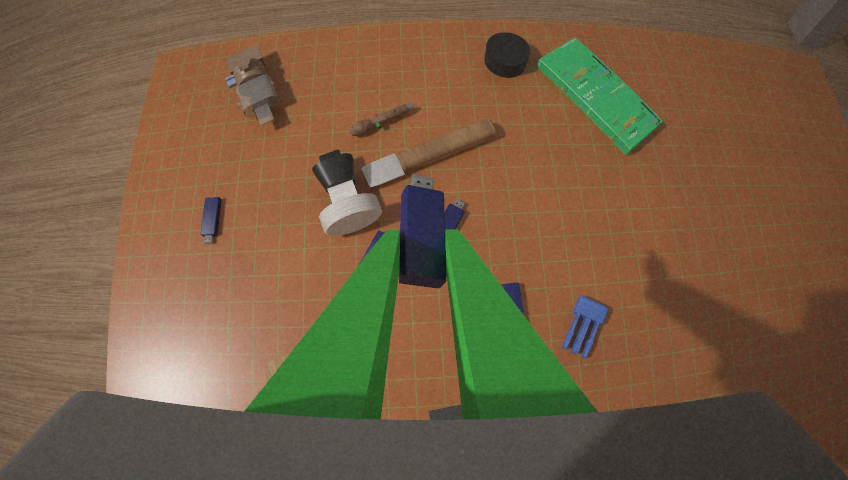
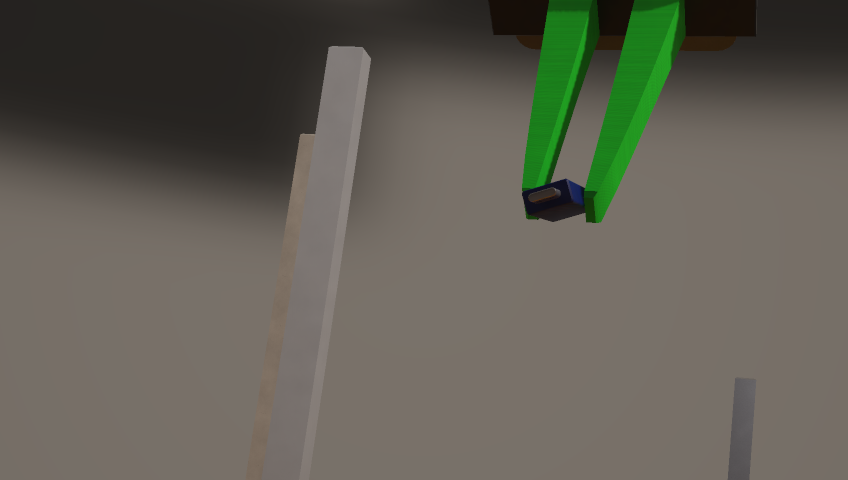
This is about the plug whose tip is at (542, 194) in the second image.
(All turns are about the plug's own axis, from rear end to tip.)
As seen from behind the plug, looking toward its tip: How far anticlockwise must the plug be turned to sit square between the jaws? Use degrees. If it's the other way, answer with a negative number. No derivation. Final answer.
+19
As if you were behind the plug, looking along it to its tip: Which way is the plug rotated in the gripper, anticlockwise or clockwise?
clockwise
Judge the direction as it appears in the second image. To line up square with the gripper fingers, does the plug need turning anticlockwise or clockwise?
clockwise
